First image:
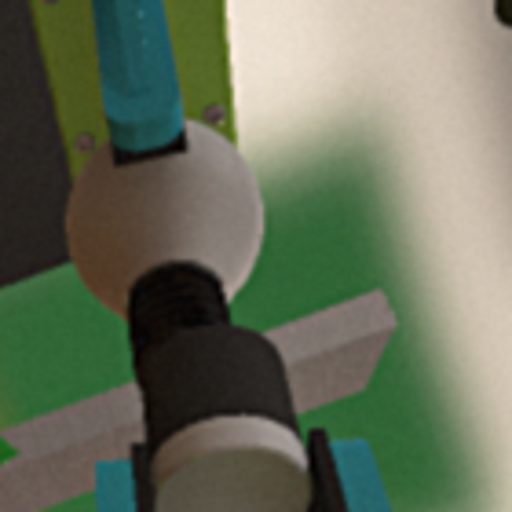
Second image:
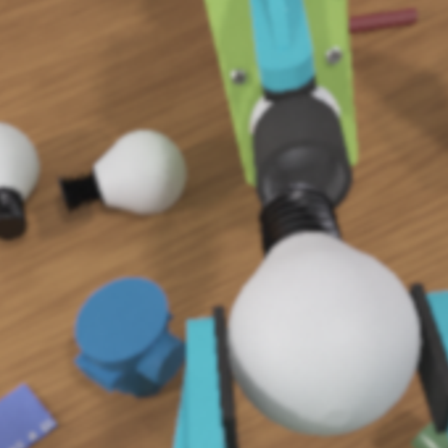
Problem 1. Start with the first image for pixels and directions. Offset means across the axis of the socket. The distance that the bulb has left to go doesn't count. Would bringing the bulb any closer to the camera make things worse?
No
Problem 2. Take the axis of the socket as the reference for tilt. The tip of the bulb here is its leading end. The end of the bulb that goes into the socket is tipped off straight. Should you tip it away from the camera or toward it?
toward
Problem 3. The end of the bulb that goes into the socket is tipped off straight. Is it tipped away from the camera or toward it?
away
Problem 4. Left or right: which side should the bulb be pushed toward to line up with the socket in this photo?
right
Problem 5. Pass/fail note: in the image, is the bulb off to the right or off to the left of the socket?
Off to the left
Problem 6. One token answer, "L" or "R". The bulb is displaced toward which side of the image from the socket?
L
